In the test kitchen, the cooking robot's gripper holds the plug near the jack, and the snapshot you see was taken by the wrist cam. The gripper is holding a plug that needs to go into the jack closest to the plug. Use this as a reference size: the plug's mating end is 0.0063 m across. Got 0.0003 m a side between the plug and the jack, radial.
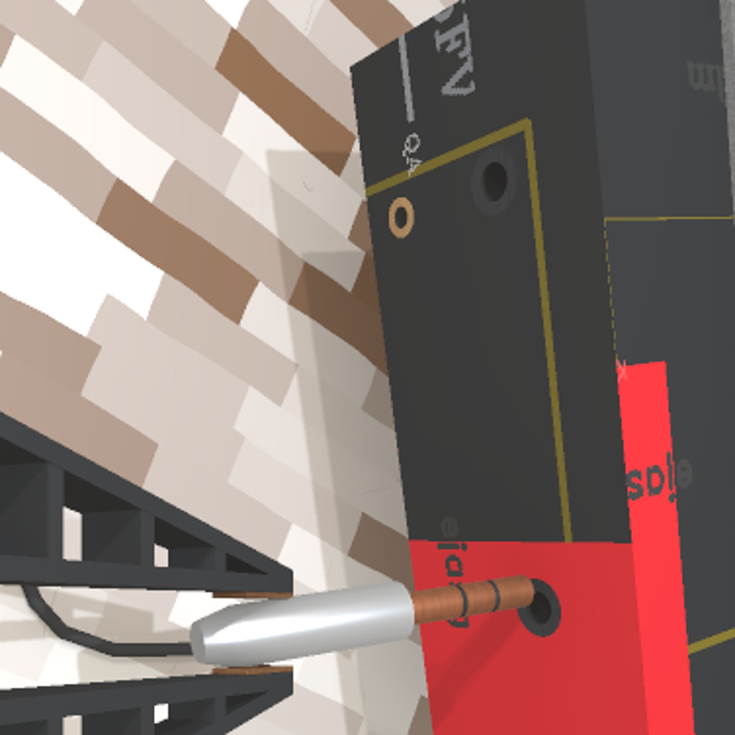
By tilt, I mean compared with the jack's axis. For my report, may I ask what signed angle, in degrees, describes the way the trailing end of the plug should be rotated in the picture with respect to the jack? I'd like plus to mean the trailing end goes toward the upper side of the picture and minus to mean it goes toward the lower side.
-5.7°

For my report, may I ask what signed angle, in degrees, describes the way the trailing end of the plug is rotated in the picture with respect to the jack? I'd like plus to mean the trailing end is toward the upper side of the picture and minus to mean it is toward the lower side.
+5.7°

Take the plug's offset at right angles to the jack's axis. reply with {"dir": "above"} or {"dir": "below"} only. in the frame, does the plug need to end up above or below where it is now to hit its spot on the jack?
{"dir": "below"}

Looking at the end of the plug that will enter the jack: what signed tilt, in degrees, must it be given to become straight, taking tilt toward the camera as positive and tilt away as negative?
-7.4°

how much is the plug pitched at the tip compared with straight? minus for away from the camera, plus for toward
+7.4°

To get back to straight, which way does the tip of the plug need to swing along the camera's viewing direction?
Away from the camera
